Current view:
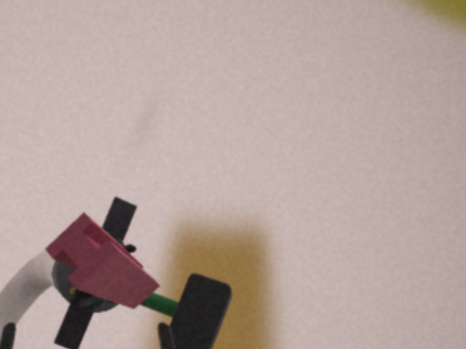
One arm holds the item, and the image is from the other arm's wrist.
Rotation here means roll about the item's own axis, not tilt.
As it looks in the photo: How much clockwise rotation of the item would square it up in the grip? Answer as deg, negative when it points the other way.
-27.5
